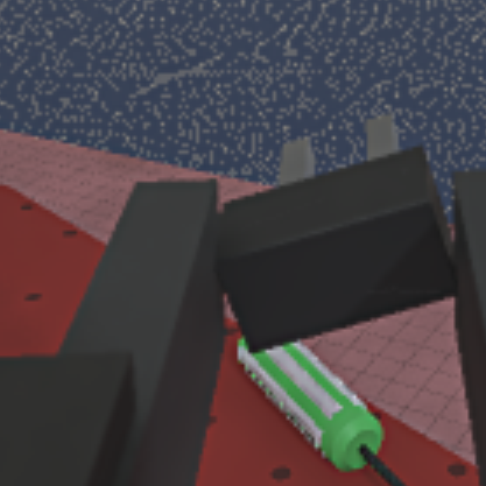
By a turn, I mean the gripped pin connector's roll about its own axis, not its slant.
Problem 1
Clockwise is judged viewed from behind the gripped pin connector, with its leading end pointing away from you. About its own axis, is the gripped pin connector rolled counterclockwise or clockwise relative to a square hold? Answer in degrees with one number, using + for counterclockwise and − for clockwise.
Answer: 16

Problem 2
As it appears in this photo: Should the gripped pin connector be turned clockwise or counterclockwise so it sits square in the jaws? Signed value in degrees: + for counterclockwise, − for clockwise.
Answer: -16

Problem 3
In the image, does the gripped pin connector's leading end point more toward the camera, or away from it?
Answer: away

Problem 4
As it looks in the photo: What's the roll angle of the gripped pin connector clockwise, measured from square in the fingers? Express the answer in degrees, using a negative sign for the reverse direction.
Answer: -16
